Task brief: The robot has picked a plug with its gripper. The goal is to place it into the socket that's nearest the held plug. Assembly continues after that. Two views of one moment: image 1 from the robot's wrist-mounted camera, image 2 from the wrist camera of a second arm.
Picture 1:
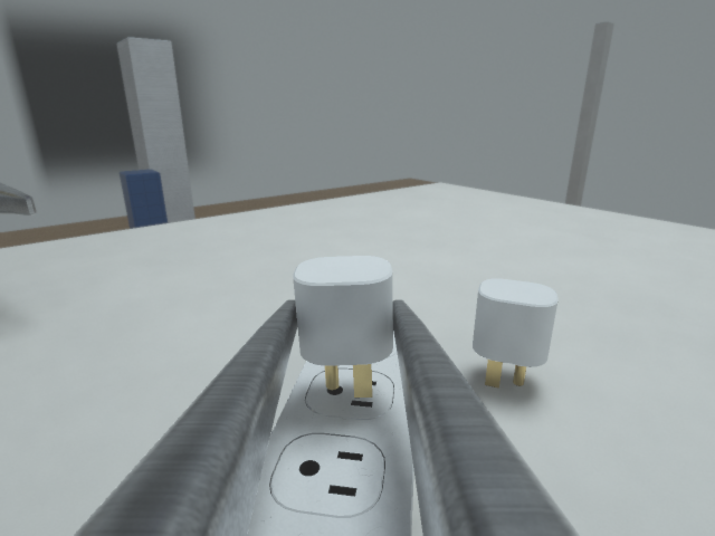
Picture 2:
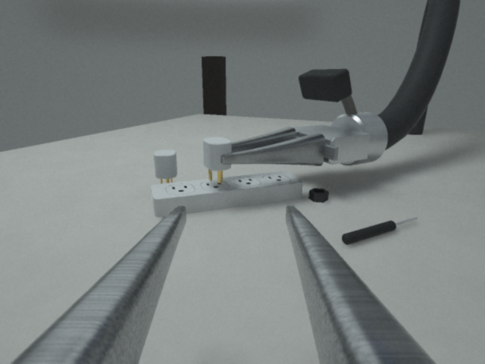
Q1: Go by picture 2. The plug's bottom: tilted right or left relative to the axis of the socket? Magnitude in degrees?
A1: 1 deg left
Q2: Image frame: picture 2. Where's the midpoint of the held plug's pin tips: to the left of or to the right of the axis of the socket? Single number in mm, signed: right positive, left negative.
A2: 3.3
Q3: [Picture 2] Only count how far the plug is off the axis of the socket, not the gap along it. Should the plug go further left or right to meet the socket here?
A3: left
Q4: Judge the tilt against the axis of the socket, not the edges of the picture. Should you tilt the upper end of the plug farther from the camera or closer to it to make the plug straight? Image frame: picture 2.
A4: farther
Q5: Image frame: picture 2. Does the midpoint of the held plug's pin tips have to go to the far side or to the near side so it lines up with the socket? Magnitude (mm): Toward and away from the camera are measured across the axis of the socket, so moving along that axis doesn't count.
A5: 0.8 mm to the near side
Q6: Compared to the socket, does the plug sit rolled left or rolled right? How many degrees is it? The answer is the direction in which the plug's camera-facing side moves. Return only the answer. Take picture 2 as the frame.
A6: 9 deg right
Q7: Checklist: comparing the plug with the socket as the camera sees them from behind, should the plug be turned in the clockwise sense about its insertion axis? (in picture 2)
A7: Yes
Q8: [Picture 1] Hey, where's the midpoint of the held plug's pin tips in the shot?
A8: [348, 386]
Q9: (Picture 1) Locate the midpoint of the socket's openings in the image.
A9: [350, 391]
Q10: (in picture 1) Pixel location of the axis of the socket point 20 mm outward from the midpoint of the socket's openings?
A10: [350, 344]
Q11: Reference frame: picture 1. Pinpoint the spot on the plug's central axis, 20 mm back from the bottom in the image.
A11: [346, 337]
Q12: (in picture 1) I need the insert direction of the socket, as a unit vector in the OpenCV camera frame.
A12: [0.00, 0.94, 0.35]
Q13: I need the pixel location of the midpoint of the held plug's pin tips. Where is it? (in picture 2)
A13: [217, 180]
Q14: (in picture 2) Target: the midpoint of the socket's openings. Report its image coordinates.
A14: [214, 185]
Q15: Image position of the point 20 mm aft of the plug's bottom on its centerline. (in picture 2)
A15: [217, 163]
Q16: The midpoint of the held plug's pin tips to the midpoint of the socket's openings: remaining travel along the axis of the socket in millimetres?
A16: 4.7 mm
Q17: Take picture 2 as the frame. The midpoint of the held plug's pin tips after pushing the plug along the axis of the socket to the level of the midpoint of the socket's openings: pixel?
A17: [217, 184]
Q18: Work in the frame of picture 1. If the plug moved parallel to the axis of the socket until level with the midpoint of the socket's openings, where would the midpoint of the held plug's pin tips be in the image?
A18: [349, 397]
